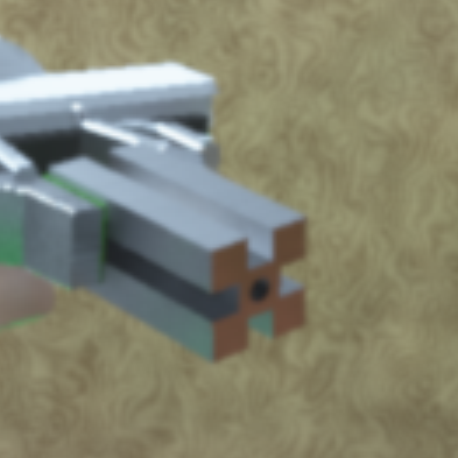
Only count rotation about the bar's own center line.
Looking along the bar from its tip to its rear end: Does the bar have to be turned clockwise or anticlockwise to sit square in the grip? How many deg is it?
Clockwise, 7 degrees

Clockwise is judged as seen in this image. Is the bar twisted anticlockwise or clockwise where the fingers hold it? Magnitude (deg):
Anticlockwise, 7 degrees

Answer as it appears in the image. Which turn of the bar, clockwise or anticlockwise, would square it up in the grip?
Clockwise
